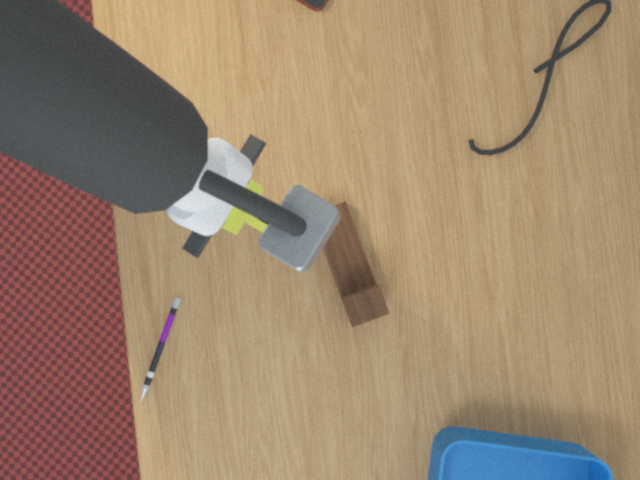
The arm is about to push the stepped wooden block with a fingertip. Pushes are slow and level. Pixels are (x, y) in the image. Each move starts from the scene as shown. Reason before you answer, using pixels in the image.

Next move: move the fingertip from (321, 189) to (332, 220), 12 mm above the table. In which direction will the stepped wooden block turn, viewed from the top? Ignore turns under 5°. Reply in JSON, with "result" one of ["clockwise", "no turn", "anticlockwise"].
Center of mass: (354, 277)
The line of the push goes through the center of mass.
That leaves almost no lever to turn it.
Answer: {"result": "no turn"}

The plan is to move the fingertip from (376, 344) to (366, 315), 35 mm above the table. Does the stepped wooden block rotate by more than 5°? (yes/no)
Center of mass: (354, 277)
The line of the push goes through the center of mass.
That leaves almost no lever to turn it.
Answer: no
